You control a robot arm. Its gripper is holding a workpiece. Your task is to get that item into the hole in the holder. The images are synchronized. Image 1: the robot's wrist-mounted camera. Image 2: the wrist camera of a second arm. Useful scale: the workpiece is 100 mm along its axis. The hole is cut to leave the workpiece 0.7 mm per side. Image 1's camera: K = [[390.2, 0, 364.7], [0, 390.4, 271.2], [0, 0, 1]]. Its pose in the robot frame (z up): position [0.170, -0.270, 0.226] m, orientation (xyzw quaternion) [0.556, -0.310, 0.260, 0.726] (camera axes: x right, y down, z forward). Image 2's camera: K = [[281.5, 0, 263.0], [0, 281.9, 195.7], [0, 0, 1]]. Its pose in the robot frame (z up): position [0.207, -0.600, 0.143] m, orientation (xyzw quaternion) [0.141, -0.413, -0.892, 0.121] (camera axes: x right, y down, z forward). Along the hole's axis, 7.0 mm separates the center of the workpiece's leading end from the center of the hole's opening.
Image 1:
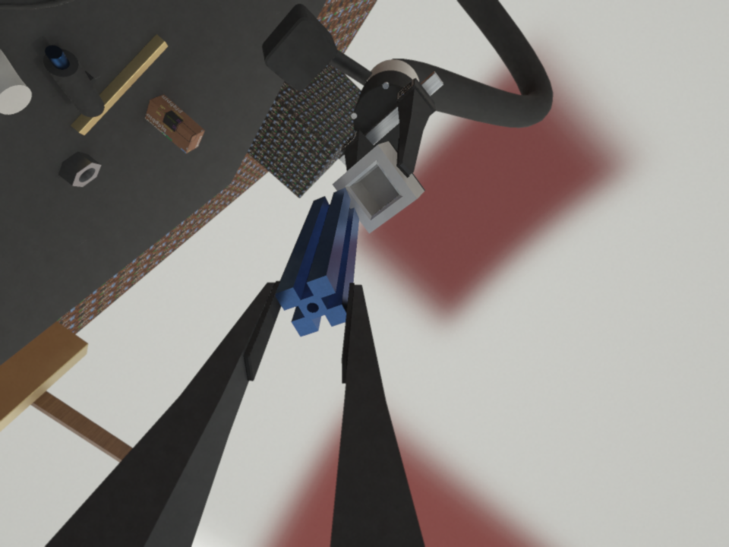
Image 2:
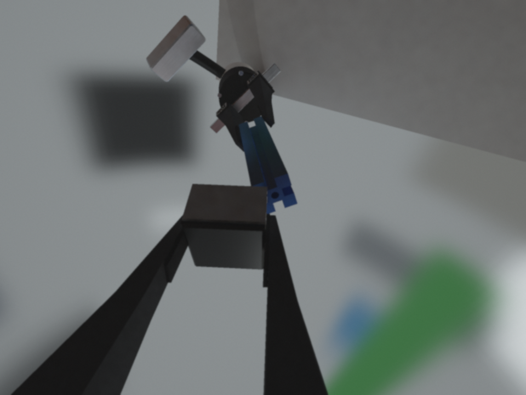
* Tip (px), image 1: x=336, y=209
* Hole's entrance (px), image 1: x=373, y=191
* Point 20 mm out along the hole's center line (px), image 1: x=361, y=199
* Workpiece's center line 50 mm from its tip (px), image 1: x=327, y=246
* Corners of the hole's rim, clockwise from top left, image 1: x=348, y=187, x=375, y=164, x=398, y=195, x=370, y=216
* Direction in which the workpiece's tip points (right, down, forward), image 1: [0.02, -0.48, 0.88]
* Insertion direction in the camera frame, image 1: [0.32, -0.38, 0.87]
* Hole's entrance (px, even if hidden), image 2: x=232, y=209
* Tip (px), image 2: x=275, y=195
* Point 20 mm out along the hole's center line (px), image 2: x=236, y=182
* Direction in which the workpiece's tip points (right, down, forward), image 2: [0.14, 0.53, -0.84]
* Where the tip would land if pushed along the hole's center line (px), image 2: x=274, y=205
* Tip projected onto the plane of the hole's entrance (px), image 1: x=341, y=206
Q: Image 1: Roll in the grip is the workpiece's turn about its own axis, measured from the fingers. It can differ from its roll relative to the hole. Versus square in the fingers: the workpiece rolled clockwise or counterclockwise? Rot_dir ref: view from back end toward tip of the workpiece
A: Counterclockwise
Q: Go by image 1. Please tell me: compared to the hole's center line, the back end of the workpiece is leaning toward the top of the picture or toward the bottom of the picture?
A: Down
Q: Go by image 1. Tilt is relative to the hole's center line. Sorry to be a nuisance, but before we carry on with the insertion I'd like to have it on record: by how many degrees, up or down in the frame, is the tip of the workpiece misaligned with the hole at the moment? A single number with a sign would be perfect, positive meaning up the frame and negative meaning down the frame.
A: +5°
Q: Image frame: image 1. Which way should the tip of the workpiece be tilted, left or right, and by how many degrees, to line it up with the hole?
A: Right, 18 degrees
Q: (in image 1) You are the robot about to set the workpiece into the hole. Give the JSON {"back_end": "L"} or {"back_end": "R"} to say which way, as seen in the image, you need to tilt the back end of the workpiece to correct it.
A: {"back_end": "L"}
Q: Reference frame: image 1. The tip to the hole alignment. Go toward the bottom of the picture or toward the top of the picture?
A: Up
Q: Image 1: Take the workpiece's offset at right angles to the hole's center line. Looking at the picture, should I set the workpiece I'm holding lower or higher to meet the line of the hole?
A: higher
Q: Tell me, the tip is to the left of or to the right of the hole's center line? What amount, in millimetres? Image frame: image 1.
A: Left, 19.9 mm
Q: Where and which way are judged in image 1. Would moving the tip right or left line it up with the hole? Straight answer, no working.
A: Right
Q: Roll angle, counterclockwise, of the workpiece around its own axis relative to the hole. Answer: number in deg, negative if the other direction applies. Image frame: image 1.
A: -18
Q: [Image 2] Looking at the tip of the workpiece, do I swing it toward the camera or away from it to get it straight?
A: Away
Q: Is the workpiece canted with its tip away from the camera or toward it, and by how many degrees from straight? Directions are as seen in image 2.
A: Tip toward the camera, 16°
